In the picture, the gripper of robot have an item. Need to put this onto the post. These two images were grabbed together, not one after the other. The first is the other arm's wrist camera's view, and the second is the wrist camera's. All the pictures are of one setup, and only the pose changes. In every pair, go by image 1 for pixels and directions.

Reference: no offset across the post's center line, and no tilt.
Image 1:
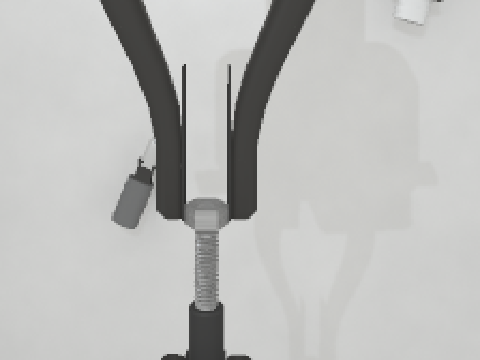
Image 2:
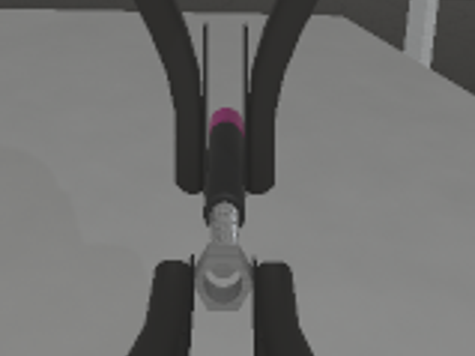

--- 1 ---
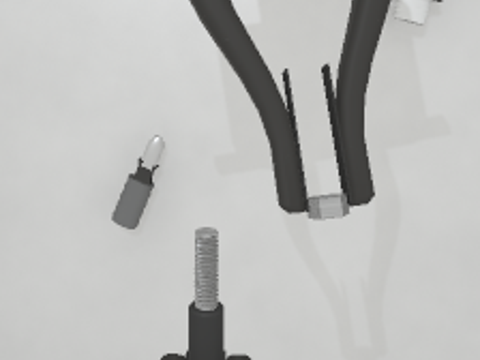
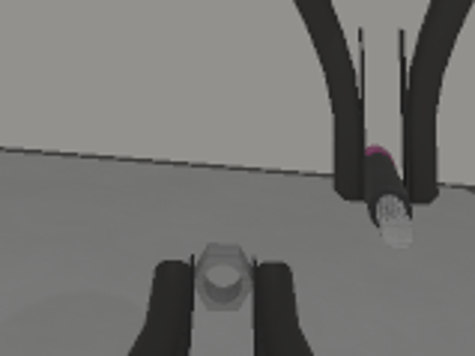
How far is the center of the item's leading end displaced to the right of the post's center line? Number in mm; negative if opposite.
31.1
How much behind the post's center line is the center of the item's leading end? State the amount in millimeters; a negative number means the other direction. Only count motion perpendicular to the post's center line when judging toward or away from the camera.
10.5
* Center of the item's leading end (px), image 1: (329, 216)
